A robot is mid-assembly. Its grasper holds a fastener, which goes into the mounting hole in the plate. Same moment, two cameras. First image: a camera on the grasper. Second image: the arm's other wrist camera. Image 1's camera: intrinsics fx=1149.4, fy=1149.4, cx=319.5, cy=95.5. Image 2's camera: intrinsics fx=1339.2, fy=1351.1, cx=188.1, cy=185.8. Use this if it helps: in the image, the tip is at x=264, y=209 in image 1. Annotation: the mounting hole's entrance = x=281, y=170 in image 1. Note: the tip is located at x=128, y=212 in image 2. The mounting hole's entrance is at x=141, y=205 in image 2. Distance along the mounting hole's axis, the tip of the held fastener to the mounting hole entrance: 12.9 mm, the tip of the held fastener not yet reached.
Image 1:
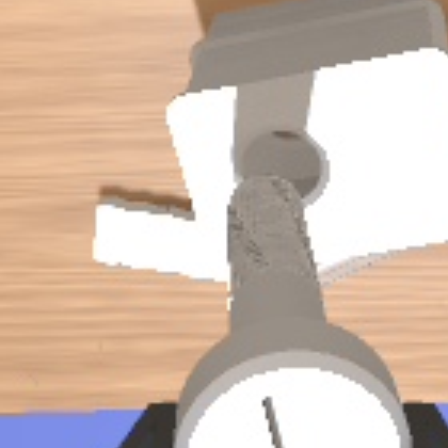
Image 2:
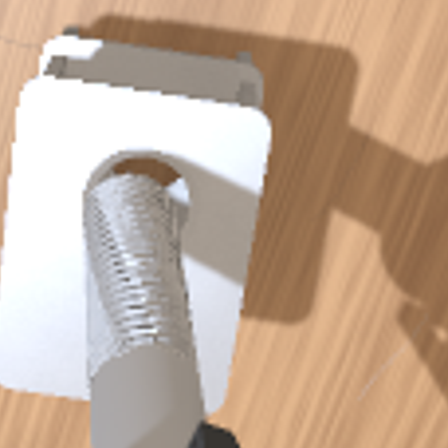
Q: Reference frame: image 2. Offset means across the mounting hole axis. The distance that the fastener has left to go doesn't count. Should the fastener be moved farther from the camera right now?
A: Yes

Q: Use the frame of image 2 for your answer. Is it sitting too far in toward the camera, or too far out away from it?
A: Too far in toward the camera

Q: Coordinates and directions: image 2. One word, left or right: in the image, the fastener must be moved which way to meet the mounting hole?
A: right

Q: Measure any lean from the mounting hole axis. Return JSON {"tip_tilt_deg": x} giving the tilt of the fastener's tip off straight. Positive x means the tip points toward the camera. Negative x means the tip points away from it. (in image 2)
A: {"tip_tilt_deg": 8.9}

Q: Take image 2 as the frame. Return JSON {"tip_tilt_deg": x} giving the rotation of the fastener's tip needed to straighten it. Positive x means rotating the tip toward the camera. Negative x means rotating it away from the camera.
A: {"tip_tilt_deg": -8.9}
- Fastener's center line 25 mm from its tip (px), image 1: x=269, y=255
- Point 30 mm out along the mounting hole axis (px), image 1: x=269, y=241
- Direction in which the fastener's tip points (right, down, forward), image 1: [-0.09, -0.24, 0.97]
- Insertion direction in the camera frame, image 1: [0.04, -0.39, 0.92]
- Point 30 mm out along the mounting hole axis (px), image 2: x=131, y=268
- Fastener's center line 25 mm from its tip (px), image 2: x=136, y=292
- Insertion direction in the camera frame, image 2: [0.02, -0.32, 0.95]
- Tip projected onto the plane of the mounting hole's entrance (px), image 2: x=132, y=187
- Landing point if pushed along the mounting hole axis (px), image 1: x=269, y=180
